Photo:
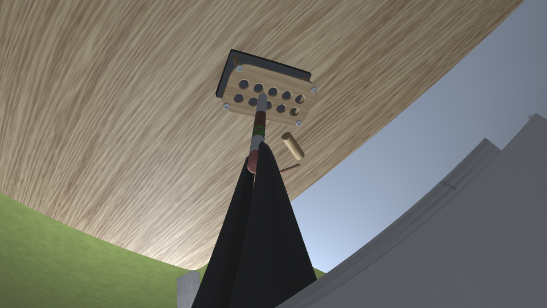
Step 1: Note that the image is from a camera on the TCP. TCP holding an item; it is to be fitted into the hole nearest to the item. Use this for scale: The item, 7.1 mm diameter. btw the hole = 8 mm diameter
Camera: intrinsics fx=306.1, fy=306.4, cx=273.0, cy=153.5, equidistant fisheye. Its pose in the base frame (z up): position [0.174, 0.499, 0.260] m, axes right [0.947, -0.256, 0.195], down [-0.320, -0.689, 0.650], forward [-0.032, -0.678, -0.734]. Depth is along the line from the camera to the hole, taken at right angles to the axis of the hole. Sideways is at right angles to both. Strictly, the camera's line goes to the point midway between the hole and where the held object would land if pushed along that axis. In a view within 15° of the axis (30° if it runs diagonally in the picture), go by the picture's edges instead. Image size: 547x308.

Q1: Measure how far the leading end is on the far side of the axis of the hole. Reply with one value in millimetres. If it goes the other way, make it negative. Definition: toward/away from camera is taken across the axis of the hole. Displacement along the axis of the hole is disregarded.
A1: -0.8
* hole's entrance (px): (258, 88)
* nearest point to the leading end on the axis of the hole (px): (261, 94)
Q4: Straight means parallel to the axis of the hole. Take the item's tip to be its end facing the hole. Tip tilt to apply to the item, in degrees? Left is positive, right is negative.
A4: +8°
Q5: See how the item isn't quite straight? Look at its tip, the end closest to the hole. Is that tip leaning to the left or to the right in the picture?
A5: Right
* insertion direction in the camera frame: [-0.23, -0.58, 0.78]
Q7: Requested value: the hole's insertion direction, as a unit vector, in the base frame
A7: [-0.06, -0.07, -1.00]
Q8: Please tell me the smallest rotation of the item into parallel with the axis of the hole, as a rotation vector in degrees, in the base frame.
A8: [13, 10, -1]
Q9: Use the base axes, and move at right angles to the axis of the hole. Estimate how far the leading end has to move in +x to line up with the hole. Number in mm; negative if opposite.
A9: -1.7
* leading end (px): (263, 92)
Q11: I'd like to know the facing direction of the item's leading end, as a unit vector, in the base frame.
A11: [0.12, -0.29, -0.95]
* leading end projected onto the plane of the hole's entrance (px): (260, 86)
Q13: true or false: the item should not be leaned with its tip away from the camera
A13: true
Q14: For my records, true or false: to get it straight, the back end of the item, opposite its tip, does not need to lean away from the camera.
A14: False
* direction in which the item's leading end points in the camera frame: [0.00, -0.45, 0.89]
